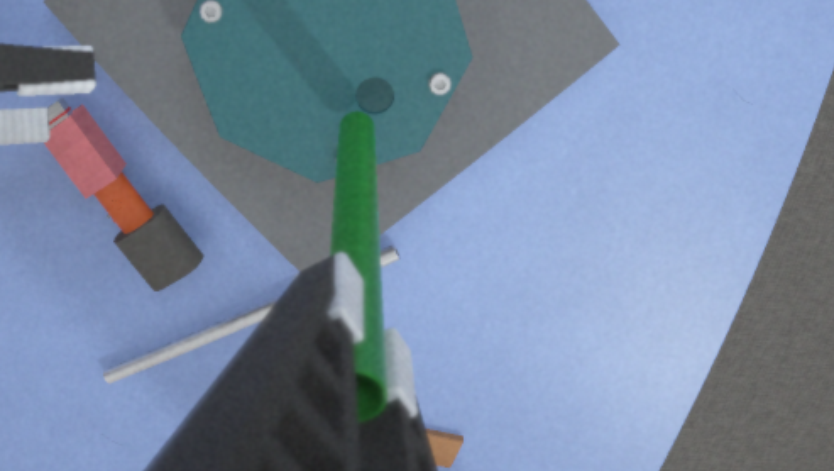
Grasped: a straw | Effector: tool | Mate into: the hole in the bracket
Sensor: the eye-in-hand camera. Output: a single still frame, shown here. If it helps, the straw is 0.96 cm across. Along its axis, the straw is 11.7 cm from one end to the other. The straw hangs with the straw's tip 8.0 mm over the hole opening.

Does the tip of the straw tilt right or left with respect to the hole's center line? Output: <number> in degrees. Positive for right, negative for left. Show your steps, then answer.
Tip at (356, 128)
50 mm back along its center line: (355, 204)
If it were straight, that would be at (357, 206)
The difference has a component of 1.5 px left
At about 4.66 px/mm, that's 1.5 / 4.66 = 0.3 mm
Its rear end leans asin(0.3 / 50) = 0° that way
So: 0

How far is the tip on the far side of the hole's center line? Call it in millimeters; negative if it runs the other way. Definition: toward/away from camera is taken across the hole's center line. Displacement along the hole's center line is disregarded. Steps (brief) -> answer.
Tip at (356, 128), hole at (374, 95)
Gap along the axis ≈ 8.0 mm
Pushed straight in, it lands at (356, 118)
Its miss has a component of 22.1 px to the far side
Scale that way ≈ 3.41 px/mm
Offset = 22.1 / 3.41 = 6.5 mm
So: 6.5

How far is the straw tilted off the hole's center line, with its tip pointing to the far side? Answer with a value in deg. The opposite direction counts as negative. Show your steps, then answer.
Tip at (356, 128)
50 mm back along its center line: (355, 204)
If it were straight, that would be at (357, 206)
The difference has a component of 2.1 px to the near side
At about 4.21 px/mm, that's 2.1 / 4.21 = 0.5 mm
Its rear end leans asin(0.5 / 50) = 1° that way, so its tip points to the far side
So: 1

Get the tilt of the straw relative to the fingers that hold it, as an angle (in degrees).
0°

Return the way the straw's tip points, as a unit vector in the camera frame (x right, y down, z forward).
[-0.07, -0.26, 0.96]

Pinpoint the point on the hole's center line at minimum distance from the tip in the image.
(375, 104)

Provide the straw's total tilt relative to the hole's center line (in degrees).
1°
